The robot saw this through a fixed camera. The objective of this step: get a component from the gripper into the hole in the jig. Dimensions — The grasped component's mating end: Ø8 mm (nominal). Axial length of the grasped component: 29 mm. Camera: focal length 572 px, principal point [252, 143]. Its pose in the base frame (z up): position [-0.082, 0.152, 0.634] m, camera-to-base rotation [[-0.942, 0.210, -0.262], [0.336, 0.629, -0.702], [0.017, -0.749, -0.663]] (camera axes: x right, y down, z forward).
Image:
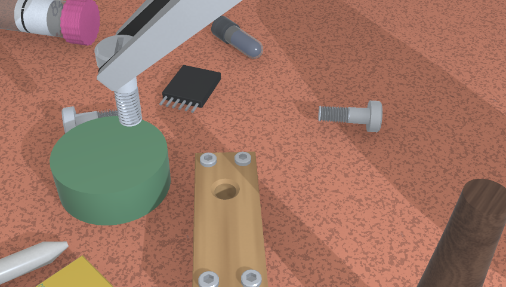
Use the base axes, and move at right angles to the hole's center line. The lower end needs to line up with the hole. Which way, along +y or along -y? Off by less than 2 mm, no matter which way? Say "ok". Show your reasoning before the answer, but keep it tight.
Move right ≈ 31.9 mm, along [-0.98, 0.19, 0.00]
Move farther from the camera ≈ -3.2 mm, along [-0.19, -0.98, 0.00]
y: 31.9 × 0.19 + -3.2 × -0.98 = 9.2 mm
Answer: +y
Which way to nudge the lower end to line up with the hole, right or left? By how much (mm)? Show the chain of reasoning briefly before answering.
Lower end at [130, 119], hole at [225, 188]
Gap along the axis ≈ 35.4 mm
Pushed straight in, it lands at [142, 191]
Its miss has a component of 83.0 px left
Scale that way ≈ 2.6 px/mm
Offset = 83.0 / 2.6 = 31.9 mm
Answer: 31.9 mm right
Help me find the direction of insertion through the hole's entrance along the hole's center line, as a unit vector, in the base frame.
[0.00, 0.00, -1.00]
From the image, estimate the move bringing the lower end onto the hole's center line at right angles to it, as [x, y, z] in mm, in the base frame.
[-30.7, 9.1, 0.0]
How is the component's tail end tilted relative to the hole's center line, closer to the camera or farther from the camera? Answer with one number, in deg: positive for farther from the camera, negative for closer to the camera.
0
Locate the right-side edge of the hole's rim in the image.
[236, 187]
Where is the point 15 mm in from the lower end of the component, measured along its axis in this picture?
[125, 84]
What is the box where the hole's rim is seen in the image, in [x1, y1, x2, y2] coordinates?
[214, 181, 236, 196]
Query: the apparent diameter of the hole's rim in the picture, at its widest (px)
22
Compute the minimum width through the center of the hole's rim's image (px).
16
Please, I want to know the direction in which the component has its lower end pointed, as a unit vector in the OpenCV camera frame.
[-0.02, 0.75, 0.66]
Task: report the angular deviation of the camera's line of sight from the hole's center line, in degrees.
44
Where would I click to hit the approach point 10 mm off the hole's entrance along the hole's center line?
[224, 170]
